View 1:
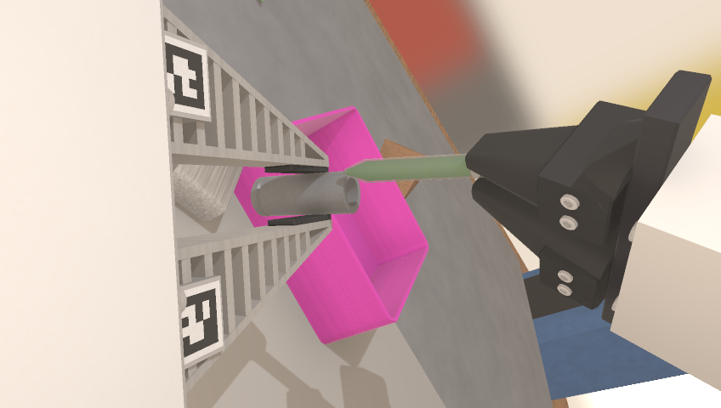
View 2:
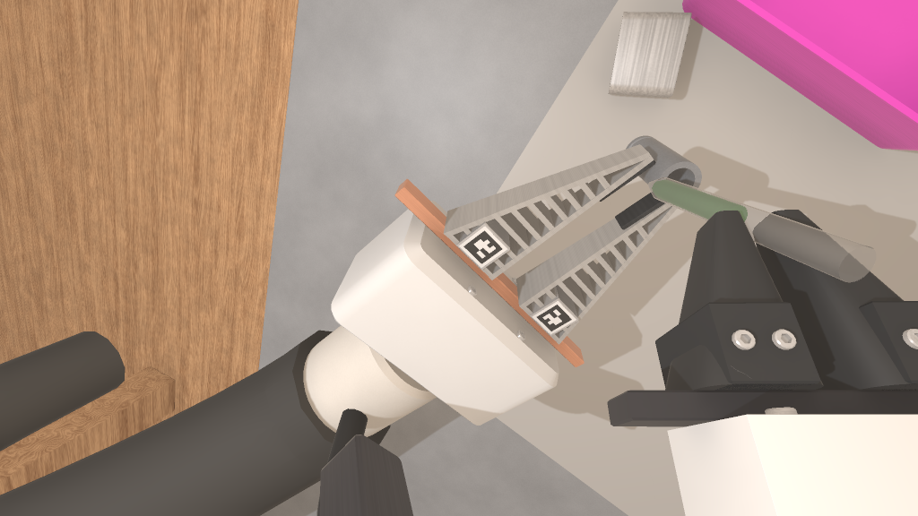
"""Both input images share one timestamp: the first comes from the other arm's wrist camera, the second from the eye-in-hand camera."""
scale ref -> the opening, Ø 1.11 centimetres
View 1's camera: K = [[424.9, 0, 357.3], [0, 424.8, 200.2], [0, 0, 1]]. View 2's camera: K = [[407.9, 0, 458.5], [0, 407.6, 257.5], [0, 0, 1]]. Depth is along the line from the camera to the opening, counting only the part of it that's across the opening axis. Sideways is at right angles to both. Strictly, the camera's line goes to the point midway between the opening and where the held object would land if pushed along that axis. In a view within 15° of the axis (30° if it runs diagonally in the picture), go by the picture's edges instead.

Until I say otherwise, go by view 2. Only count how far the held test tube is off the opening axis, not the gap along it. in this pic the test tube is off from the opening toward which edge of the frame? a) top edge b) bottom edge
b
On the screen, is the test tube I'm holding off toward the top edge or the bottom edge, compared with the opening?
bottom
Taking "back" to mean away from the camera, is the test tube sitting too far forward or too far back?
too far forward
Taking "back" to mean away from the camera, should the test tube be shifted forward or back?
back
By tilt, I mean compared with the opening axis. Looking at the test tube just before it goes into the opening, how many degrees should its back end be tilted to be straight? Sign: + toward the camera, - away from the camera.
+3.0°
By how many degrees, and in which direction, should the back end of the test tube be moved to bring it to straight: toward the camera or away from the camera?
3.0°, toward the camera
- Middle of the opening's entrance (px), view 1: (352, 192)
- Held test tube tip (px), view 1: (344, 172)
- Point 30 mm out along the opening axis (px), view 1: (432, 187)
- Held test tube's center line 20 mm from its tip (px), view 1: (401, 169)
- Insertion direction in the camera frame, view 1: [-0.92, 0.04, 0.38]
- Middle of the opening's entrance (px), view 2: (679, 182)
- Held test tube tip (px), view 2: (650, 184)
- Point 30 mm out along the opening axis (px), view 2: (722, 215)
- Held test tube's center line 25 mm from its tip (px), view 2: (694, 201)
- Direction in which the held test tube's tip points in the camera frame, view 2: [-0.13, -0.38, 0.91]
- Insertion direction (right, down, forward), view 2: [0.02, -0.50, 0.86]
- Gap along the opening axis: 1 mm
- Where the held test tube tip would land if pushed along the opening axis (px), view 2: (649, 183)
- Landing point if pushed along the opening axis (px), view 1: (341, 172)
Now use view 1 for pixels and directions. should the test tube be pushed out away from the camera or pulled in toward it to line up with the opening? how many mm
pushed out away from the camera, 8 mm
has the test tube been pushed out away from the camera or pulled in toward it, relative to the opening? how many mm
pulled in toward the camera, 8 mm
